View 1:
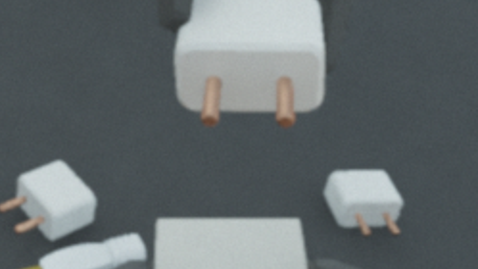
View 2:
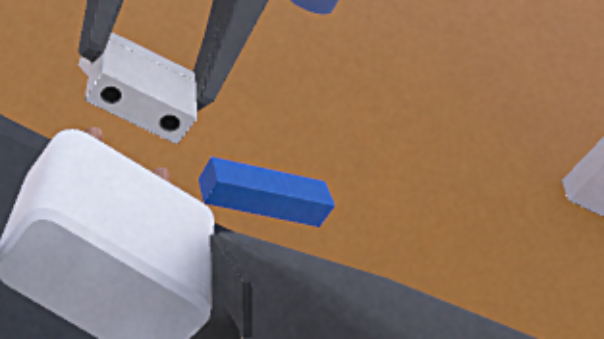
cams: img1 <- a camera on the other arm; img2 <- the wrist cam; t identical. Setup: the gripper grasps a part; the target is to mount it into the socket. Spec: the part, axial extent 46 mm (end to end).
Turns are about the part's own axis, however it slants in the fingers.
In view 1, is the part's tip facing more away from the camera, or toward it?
Toward
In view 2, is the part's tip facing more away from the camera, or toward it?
Away
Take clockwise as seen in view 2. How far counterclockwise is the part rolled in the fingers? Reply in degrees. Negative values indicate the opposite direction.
-30
